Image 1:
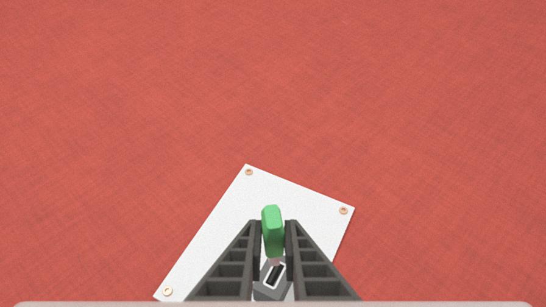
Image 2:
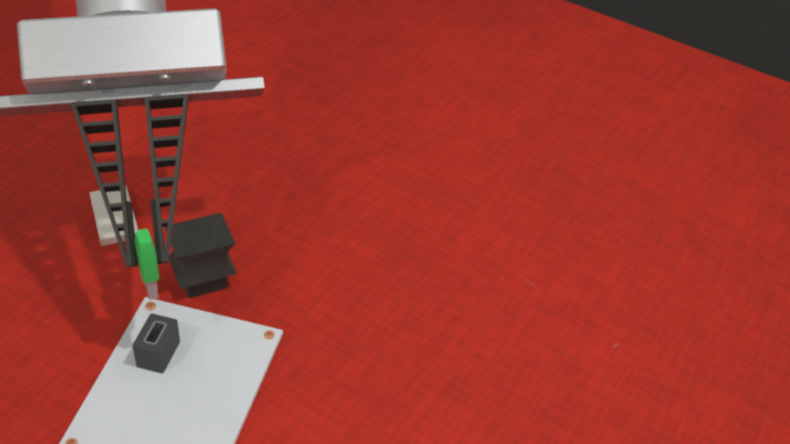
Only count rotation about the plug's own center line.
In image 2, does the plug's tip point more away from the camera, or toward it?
Away

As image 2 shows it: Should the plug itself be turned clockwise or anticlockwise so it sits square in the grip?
Clockwise

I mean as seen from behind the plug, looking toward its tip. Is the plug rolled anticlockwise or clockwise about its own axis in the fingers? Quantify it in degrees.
9° anticlockwise
